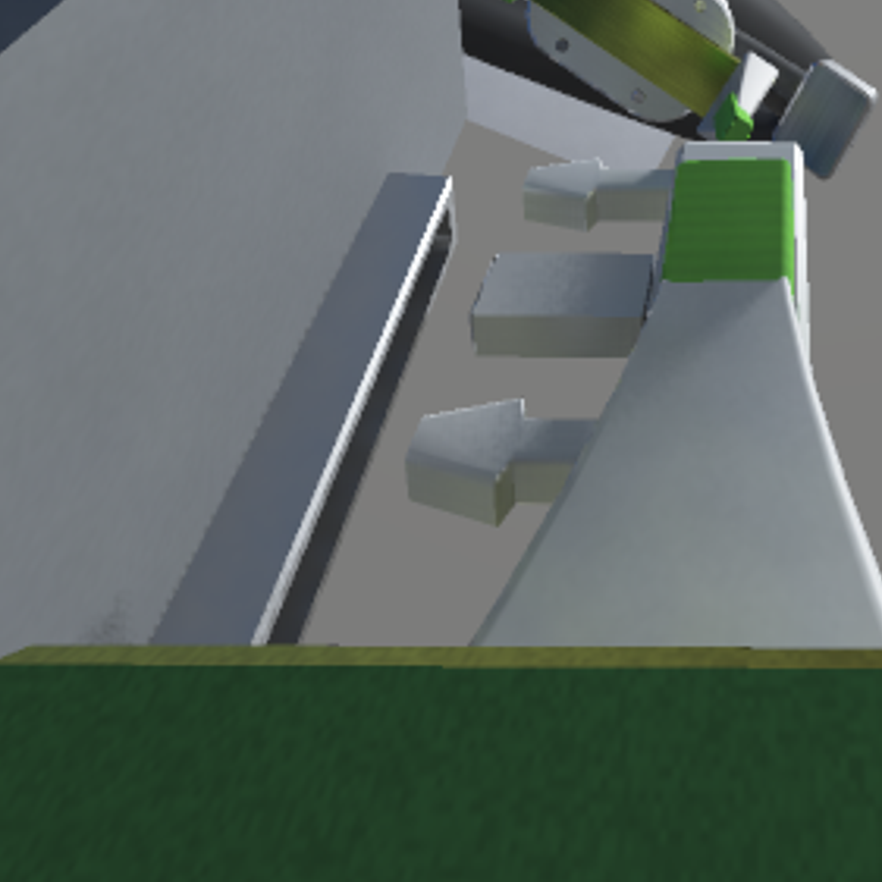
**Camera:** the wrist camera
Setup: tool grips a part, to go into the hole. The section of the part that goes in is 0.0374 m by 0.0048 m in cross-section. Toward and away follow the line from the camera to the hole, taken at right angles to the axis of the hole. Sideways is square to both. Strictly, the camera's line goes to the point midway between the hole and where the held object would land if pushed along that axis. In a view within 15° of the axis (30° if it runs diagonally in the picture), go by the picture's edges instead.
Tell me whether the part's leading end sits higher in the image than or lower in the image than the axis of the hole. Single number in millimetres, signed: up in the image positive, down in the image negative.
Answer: 11
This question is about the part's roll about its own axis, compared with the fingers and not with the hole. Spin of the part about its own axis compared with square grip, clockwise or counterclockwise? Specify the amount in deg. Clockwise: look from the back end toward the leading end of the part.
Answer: clockwise, 13 degrees
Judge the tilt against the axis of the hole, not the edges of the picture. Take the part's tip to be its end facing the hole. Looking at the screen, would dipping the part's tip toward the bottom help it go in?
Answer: No
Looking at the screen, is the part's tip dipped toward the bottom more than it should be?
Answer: Yes
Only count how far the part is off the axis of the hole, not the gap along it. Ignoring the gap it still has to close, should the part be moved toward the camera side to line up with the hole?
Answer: Yes
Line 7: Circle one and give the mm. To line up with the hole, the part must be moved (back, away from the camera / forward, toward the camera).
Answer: Forward, toward the camera, 11 mm
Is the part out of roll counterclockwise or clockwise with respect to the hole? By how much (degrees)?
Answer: clockwise, 13 degrees
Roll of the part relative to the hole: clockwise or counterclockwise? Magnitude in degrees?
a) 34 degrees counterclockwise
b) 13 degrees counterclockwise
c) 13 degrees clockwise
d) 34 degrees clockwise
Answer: c
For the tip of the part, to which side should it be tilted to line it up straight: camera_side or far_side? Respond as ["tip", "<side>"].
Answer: ["tip", "camera_side"]
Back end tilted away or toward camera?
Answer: toward
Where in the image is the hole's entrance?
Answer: (361, 446)
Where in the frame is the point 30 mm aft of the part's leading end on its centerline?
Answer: (782, 305)
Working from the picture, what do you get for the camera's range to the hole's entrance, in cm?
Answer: 9.2 cm
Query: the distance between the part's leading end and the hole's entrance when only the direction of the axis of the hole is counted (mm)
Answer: 5 mm
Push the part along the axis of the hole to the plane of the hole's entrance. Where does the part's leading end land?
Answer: (436, 298)
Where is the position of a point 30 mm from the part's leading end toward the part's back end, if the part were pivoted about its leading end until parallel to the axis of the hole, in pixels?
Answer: (780, 325)
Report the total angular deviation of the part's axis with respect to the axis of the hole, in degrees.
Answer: 6 degrees
